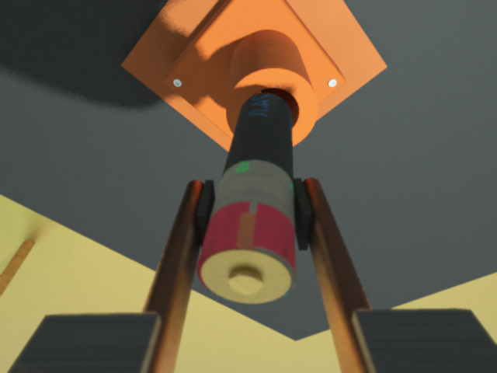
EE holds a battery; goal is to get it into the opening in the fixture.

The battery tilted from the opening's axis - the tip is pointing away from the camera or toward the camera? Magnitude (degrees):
3 deg away
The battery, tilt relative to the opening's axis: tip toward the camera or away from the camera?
away
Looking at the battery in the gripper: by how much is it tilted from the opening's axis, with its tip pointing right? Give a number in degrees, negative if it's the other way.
+5
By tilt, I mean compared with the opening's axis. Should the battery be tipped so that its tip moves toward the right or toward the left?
Its tip should move toward the left.
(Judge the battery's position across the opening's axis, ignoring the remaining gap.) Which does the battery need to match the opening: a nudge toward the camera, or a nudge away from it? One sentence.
It needs a nudge away from the camera.
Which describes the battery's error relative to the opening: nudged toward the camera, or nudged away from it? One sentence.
It's nudged toward the camera.
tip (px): [265, 117]
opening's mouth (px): [271, 114]
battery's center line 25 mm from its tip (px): [260, 157]
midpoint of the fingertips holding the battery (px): [253, 196]
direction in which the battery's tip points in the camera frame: [0.10, -0.63, 0.77]
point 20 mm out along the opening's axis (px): [275, 143]
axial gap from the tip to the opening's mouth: 10 mm
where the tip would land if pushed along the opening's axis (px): [264, 104]
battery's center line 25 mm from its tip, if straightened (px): [269, 161]
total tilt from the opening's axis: 6 deg
